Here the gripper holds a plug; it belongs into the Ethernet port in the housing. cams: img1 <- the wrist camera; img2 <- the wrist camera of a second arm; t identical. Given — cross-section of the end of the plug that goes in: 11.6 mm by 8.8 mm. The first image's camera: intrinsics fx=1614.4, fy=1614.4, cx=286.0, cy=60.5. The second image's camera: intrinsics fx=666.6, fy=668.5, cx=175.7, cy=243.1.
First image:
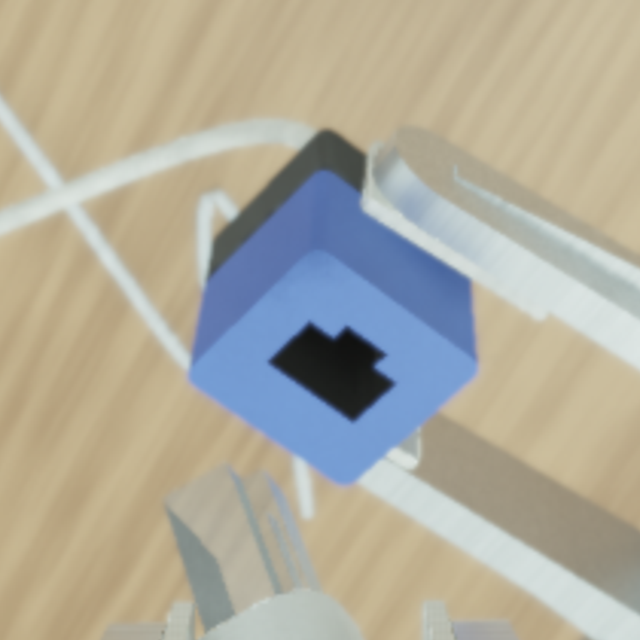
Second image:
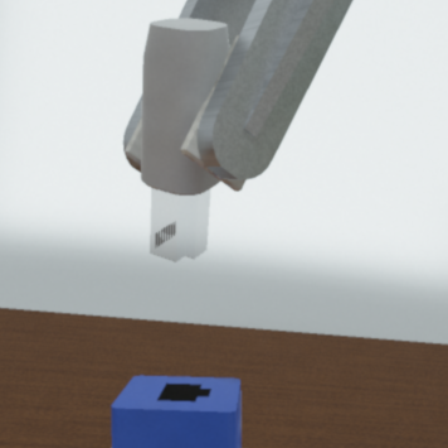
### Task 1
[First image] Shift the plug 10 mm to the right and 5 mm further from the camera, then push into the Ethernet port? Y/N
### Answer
No. Tilt the plug's rear end 22° to the left and 9° nearer to the camera, pivoting on its tip. Roll it 25° anticlockwise, as seen from its rear end. Then make that move, and slide it straight in.
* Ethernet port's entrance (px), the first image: (331, 372)
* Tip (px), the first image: (220, 508)
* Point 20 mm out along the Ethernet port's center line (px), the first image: (324, 502)
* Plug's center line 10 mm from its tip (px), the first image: (252, 599)
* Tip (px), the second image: (178, 248)
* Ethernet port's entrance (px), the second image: (180, 392)
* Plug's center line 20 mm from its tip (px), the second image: (182, 157)
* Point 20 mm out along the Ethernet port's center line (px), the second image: (179, 290)
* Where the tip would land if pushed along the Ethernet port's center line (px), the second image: (179, 377)
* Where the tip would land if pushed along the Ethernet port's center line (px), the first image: (245, 327)
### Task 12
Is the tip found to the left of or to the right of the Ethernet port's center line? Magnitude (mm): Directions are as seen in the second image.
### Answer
0 mm
